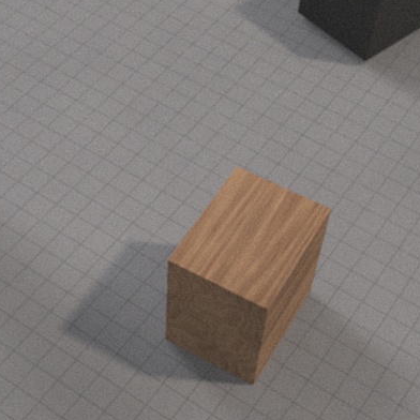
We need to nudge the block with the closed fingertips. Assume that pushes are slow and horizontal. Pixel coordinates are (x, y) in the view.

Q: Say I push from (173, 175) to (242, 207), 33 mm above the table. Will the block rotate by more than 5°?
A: Yes
